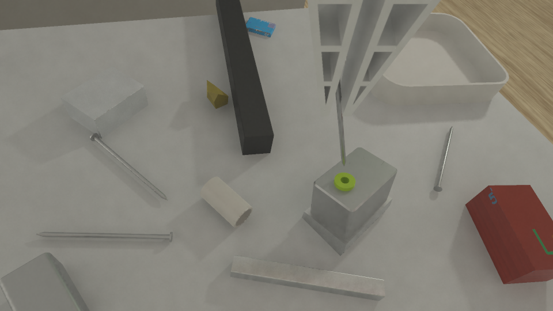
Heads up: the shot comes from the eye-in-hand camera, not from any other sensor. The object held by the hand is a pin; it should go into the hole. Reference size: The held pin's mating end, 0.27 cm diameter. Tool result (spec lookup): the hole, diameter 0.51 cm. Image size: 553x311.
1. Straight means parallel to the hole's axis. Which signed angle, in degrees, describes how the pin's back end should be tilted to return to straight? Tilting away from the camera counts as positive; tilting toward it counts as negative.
+6°

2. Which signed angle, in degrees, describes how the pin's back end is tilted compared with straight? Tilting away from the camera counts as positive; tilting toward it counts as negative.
-6°

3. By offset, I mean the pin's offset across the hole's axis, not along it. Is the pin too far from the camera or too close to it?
Too far from the camera, by 9 mm.

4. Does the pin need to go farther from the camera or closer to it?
Closer to the camera, by 9 mm.

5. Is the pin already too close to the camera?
No

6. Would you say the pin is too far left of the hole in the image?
Yes

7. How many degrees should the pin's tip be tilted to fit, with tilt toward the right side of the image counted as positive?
-10°

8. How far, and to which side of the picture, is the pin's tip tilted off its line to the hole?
10° to the right

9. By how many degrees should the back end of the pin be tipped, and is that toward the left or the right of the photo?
10°, toward the right.
